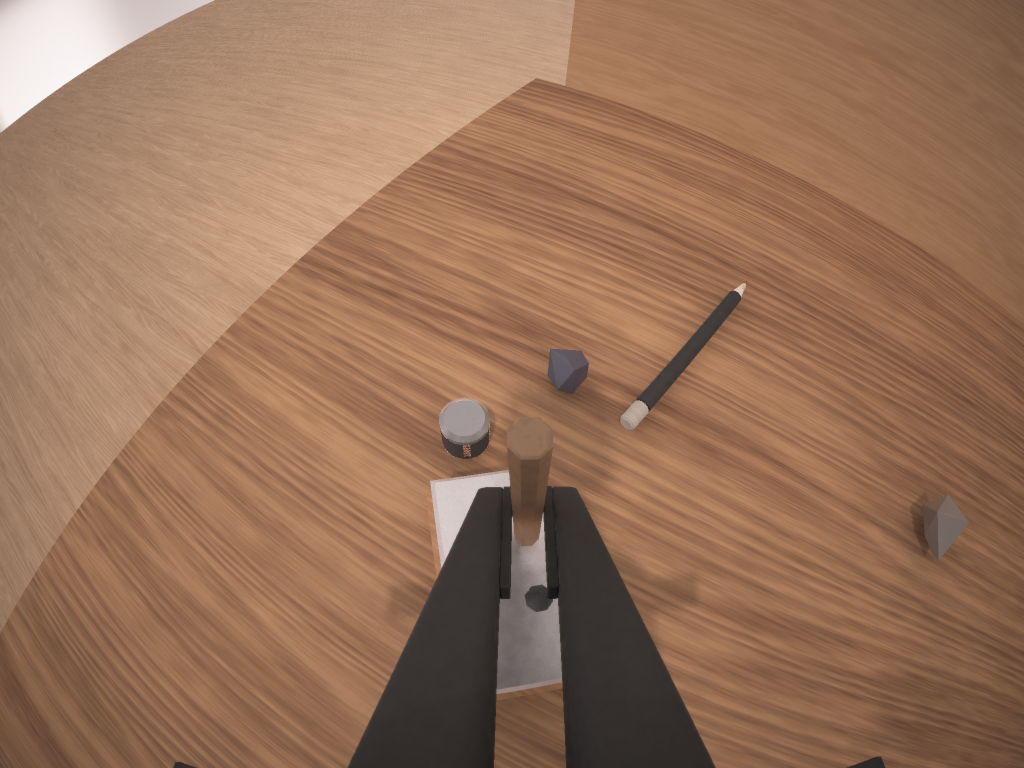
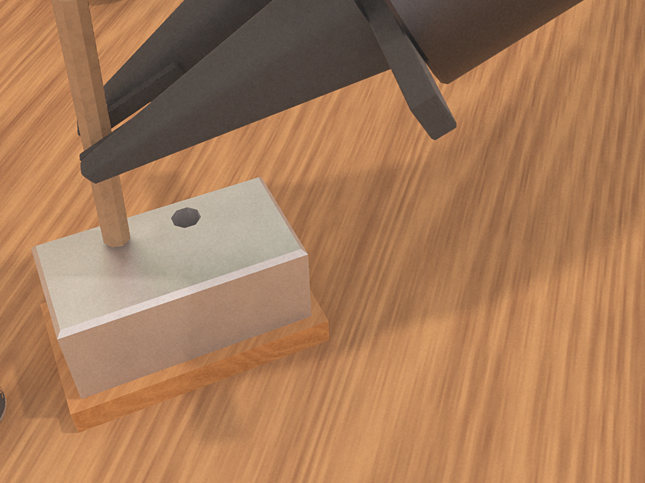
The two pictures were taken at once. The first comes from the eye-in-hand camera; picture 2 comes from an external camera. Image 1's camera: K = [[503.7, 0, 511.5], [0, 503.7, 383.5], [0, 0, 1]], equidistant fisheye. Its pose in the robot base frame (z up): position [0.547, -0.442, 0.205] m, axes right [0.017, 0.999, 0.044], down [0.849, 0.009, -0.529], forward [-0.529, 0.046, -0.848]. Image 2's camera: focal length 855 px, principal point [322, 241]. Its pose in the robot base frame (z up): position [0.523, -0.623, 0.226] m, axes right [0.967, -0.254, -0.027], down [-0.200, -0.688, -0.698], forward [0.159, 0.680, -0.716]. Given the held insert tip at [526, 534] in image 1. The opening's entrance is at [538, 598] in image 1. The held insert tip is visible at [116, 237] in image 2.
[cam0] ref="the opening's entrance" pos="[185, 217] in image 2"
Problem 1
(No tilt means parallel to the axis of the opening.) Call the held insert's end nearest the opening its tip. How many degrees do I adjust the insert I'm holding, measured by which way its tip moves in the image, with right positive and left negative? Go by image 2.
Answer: 3°

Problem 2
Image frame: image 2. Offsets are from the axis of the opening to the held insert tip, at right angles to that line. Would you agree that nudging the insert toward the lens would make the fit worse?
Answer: Yes

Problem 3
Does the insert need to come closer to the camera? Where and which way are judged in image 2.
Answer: No.

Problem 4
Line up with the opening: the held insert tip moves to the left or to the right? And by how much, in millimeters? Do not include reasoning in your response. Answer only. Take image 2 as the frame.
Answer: right, 22 mm

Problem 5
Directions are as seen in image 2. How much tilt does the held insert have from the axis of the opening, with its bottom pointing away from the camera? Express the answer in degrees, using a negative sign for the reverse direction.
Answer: 4

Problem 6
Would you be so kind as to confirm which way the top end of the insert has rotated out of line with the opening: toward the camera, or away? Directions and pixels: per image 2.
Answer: Toward
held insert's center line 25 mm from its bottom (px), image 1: [527, 517]
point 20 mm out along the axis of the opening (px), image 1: [545, 589]
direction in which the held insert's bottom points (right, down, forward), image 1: [0.02, 0.48, 0.88]
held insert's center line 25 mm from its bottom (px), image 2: [105, 179]
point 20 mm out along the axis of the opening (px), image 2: [176, 169]
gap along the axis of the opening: 0 mm
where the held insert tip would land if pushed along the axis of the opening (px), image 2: [117, 238]
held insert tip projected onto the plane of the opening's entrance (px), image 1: [526, 534]
